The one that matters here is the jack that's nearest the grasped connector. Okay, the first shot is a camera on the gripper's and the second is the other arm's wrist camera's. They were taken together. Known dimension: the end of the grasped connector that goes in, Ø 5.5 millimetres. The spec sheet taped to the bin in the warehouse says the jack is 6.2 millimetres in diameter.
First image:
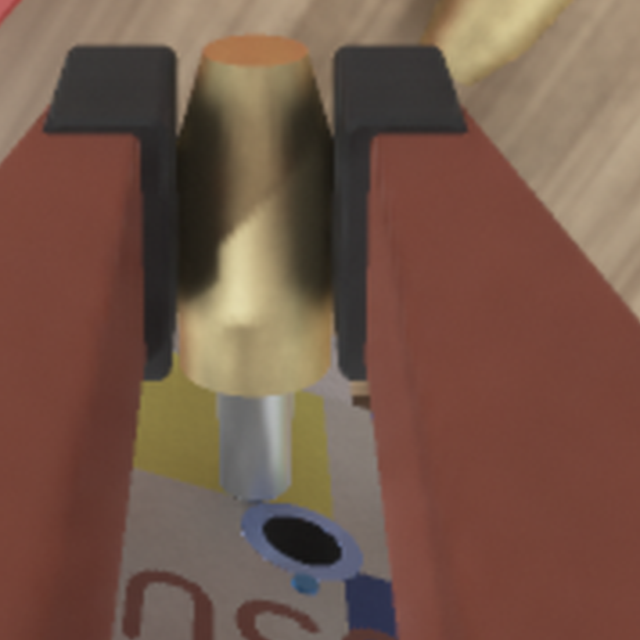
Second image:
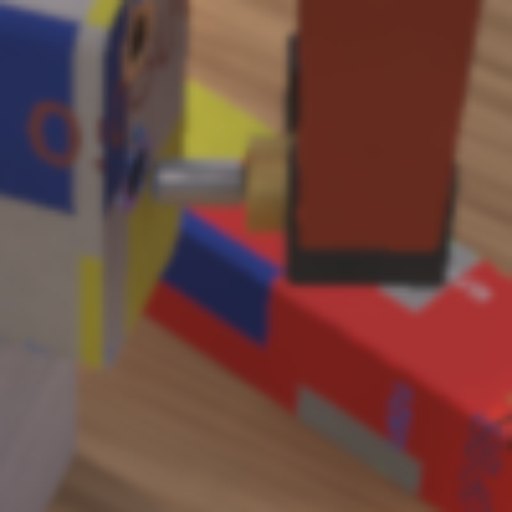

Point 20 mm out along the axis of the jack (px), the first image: (393, 306)
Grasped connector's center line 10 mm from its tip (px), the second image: (238, 183)
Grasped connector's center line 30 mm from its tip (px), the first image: (255, 117)
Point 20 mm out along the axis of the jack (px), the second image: (301, 216)
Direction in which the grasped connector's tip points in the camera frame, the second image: [-1.00, -0.02, -0.01]
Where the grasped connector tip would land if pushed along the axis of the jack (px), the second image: (146, 180)
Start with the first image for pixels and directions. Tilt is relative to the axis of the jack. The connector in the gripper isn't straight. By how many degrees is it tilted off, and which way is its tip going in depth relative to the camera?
5°, tip away from the camera
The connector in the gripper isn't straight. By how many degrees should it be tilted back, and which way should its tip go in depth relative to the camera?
5°, tip toward the camera
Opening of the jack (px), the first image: (302, 541)
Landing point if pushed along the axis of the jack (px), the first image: (252, 497)
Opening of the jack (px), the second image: (135, 173)
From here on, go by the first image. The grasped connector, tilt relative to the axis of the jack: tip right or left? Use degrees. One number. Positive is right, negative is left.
+18
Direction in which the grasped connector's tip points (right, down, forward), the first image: [0.00, 0.94, 0.34]
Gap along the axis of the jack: 0.1 cm
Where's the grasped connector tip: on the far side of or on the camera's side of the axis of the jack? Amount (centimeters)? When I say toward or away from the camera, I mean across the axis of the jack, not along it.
Far side, 0.3 cm
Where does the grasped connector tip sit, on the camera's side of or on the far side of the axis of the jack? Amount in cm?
Far side, 0.3 cm
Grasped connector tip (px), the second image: (152, 181)
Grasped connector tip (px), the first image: (255, 489)
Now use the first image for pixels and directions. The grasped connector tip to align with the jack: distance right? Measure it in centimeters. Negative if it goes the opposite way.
+0.5
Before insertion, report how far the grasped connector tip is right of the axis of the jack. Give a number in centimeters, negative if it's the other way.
-0.5
